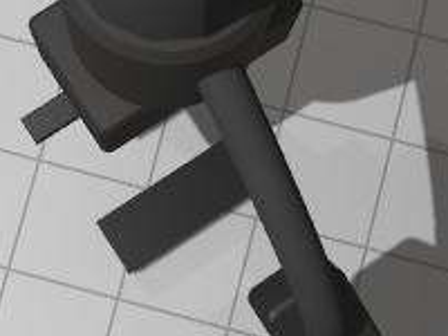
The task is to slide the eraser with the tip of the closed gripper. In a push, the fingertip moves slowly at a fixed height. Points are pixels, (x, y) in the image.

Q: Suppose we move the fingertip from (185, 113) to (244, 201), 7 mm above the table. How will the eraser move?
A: It slides, and turns clockwise by about 50° (seen from above).
